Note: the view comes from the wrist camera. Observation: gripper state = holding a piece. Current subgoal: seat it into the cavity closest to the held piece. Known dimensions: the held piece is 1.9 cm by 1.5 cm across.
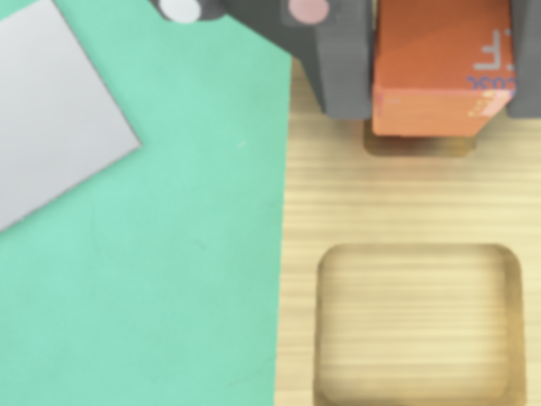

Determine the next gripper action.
It's lined up and straight, so slide it straight in.
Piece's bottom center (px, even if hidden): [424, 96]
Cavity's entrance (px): [419, 110]
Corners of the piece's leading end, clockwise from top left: [377, 60], [470, 63], [471, 133], [376, 131]
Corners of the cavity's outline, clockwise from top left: [363, 64], [474, 66], [477, 157], [361, 156]

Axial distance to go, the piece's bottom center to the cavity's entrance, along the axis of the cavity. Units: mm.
Hard to tell from nearly end-on: probably 5 to 17 mm. A side view would help.
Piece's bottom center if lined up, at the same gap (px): [424, 98]
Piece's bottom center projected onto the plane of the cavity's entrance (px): [420, 108]
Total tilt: 0°
